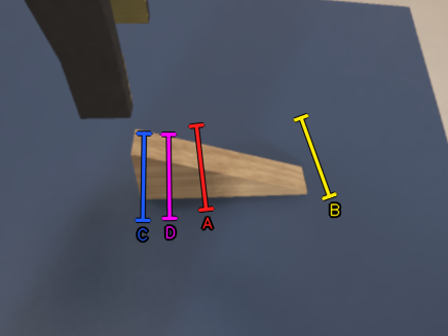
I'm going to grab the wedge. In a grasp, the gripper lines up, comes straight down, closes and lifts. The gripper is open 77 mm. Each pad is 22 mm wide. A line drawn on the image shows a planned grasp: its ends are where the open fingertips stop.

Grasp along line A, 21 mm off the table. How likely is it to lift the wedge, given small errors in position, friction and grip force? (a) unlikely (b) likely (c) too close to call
b
